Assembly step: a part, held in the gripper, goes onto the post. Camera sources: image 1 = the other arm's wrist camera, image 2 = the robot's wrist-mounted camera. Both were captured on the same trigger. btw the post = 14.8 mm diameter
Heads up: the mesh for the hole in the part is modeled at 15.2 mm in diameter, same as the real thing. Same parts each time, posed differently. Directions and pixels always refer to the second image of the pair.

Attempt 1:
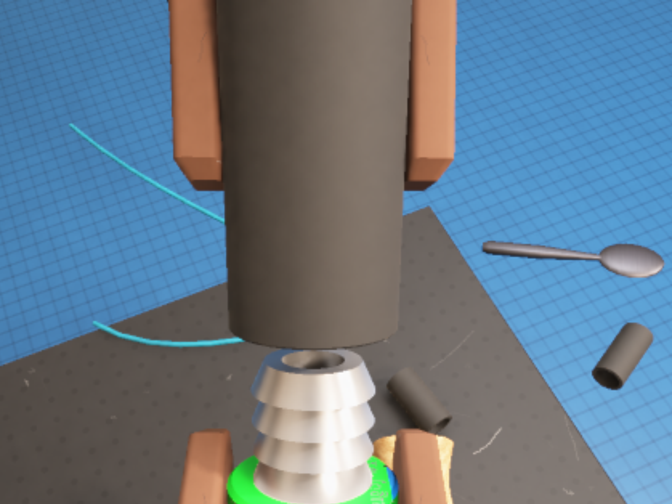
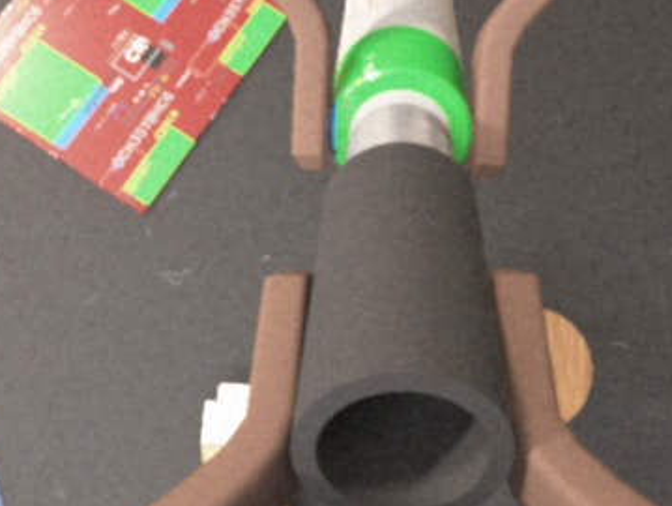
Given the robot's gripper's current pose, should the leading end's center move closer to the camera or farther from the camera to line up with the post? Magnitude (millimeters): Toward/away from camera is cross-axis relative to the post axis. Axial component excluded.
0.1 mm closer

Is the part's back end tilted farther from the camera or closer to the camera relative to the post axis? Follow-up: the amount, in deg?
0.1° closer
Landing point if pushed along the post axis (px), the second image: [400, 192]
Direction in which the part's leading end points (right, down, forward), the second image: [0.00, -0.53, 0.85]

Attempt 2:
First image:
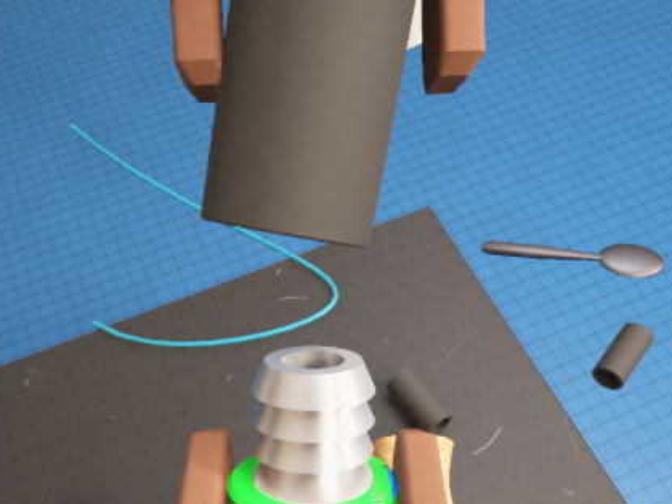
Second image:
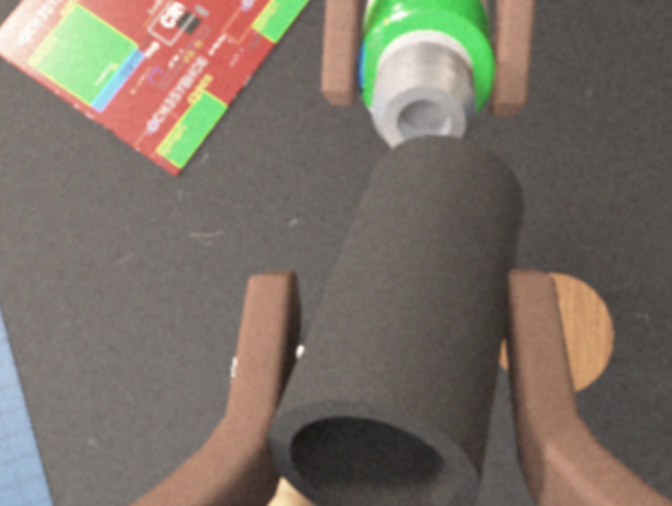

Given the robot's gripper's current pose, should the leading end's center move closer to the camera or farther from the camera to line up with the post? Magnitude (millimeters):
2.8 mm closer

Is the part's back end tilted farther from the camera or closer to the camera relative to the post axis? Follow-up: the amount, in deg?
5.4° farther
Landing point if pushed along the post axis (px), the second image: [445, 141]
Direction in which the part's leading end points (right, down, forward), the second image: [0.22, -0.62, 0.76]

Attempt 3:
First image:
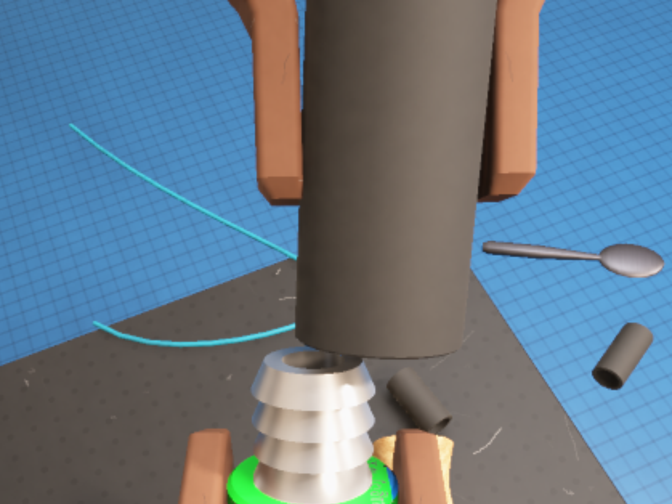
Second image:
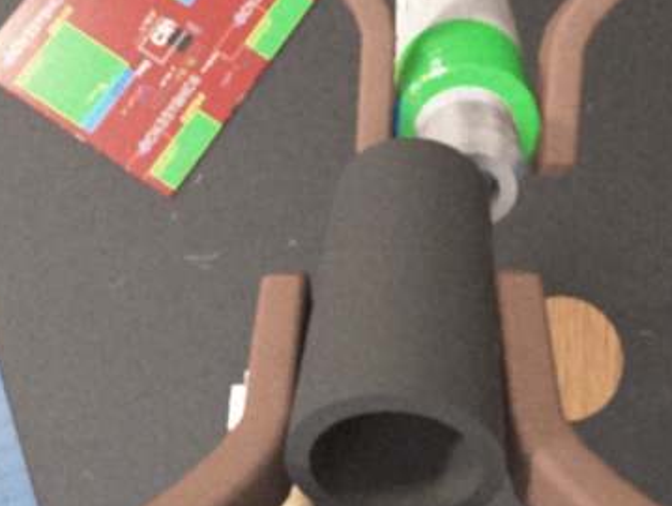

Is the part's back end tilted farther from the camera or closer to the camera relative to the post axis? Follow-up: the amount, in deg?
2.6° farther
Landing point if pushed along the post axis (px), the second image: [412, 191]
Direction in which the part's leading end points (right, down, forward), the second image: [0.06, -0.59, 0.80]

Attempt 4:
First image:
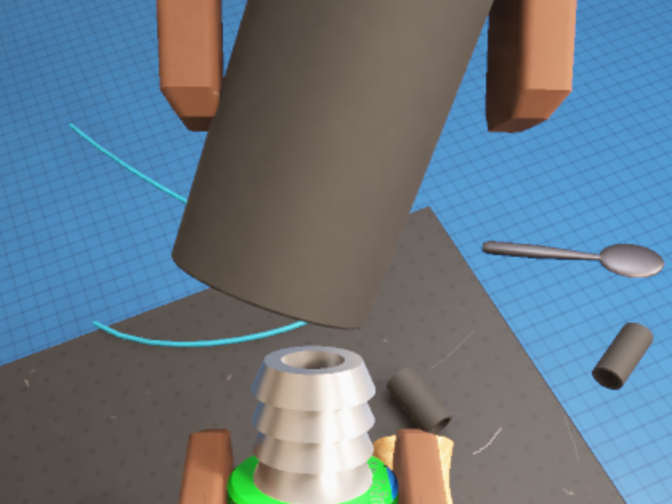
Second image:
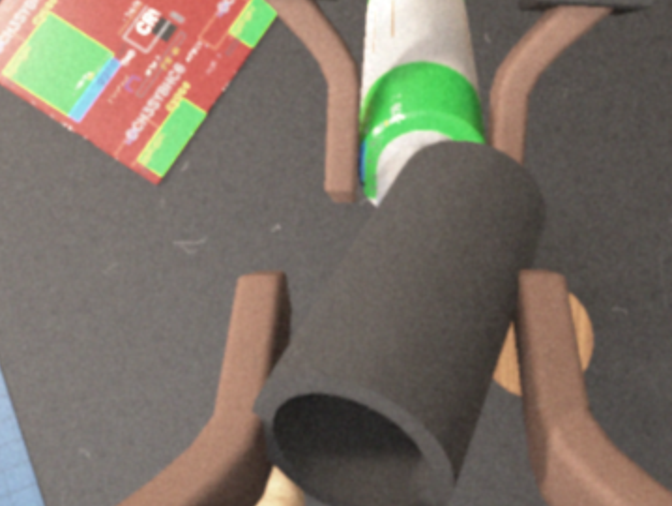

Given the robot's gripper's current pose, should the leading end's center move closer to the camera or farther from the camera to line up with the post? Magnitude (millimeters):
11.9 mm farther
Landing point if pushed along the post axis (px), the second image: [464, 157]
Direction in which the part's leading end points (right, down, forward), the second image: [0.34, -0.56, 0.76]

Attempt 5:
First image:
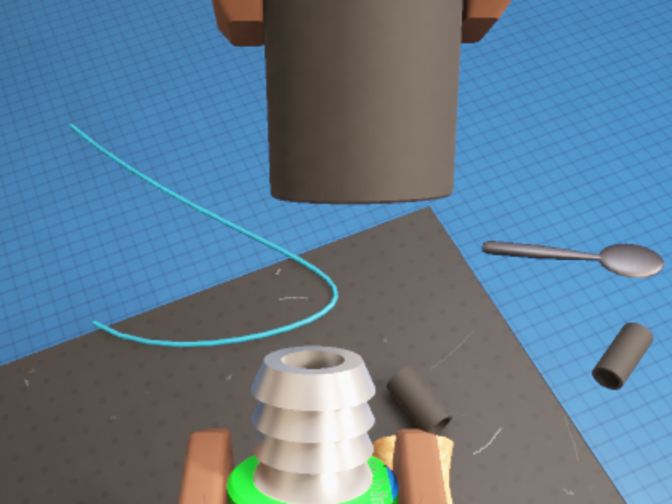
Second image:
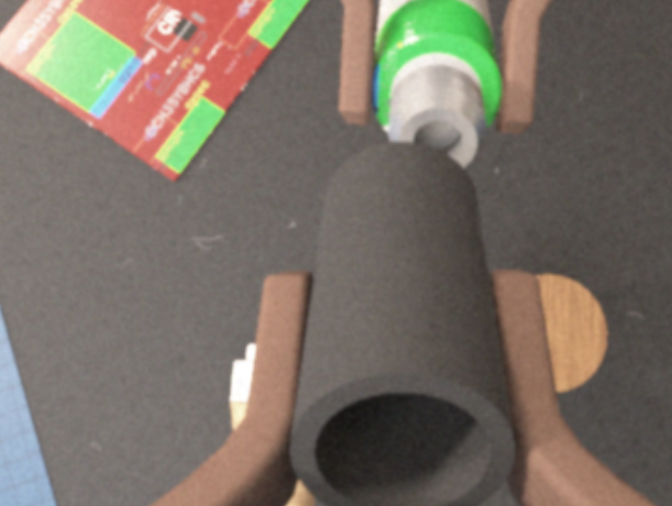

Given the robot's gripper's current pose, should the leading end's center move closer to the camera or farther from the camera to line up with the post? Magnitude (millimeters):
1.4 mm farther

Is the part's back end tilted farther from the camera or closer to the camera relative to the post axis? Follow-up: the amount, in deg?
1.4° closer
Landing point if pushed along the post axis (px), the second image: [404, 134]
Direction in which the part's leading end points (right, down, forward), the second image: [0.01, -0.53, 0.85]

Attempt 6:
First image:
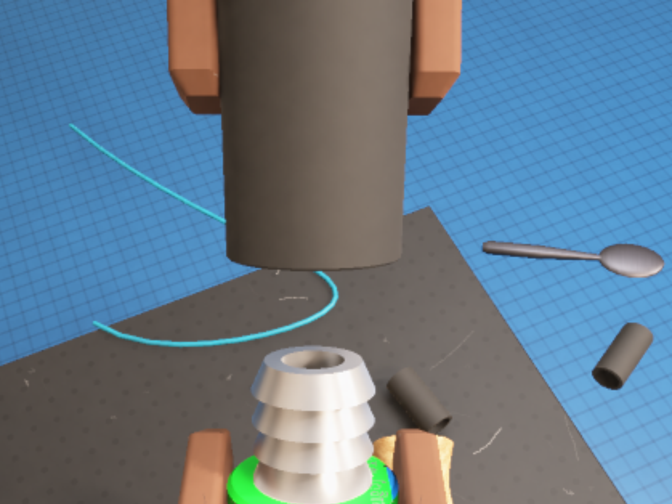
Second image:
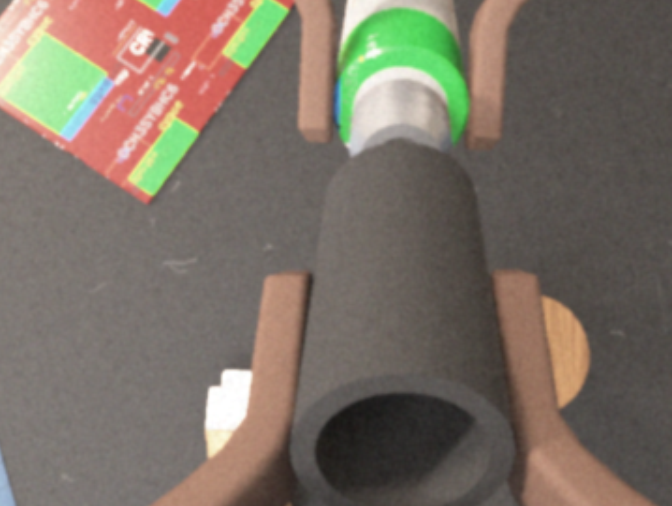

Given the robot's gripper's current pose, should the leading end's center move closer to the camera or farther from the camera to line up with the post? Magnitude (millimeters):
0.0 mm

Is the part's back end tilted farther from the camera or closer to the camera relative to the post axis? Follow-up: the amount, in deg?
0.0°
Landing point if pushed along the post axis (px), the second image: [401, 160]
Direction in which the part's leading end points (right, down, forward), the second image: [0.01, -0.53, 0.85]
